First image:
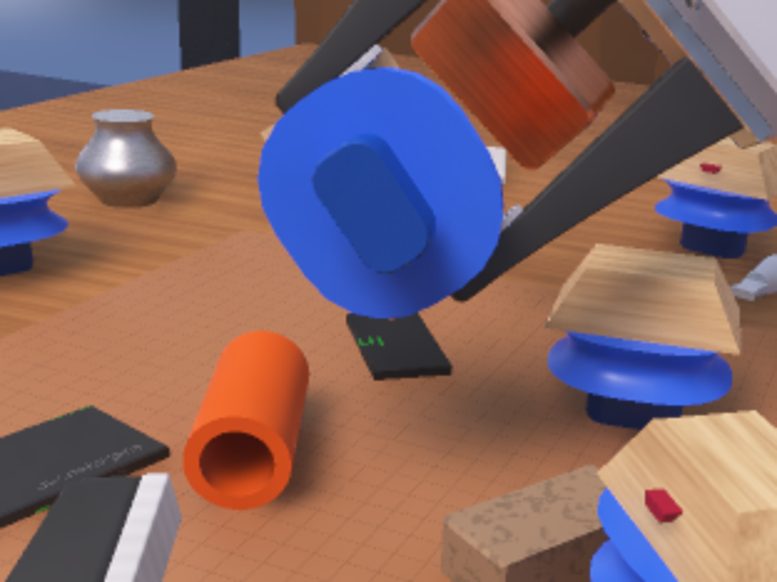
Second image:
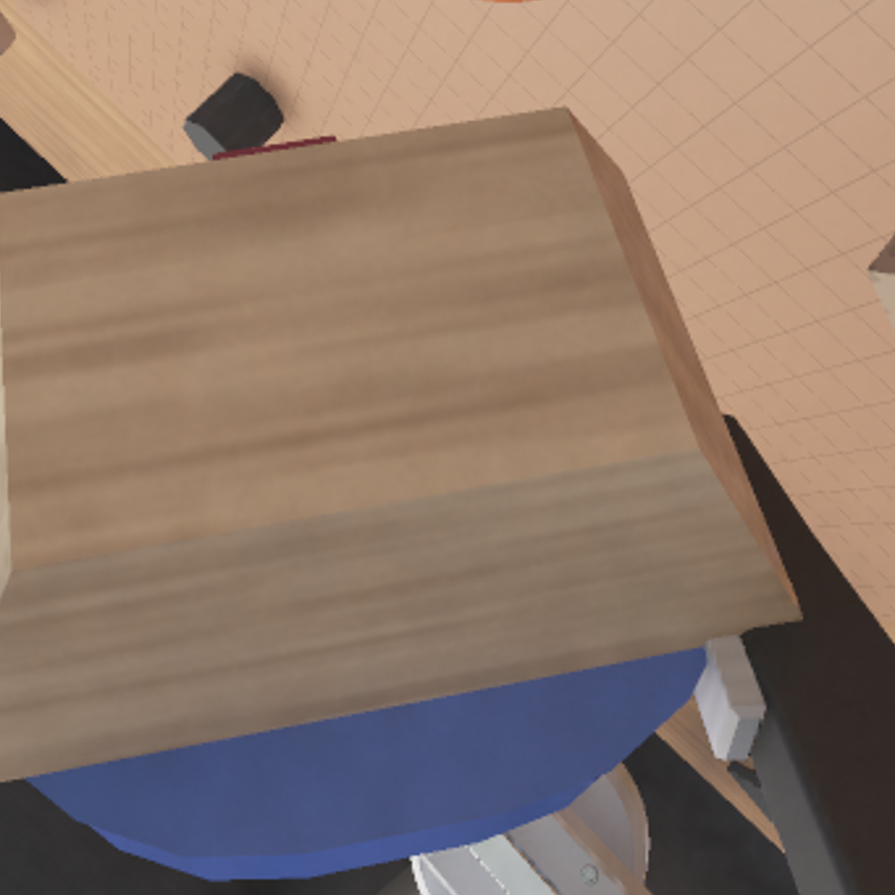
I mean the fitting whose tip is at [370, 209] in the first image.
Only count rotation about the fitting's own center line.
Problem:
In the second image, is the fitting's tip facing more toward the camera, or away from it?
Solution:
away
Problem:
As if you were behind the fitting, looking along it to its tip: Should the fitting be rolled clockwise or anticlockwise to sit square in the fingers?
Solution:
clockwise
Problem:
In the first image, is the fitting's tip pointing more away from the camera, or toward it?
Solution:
toward
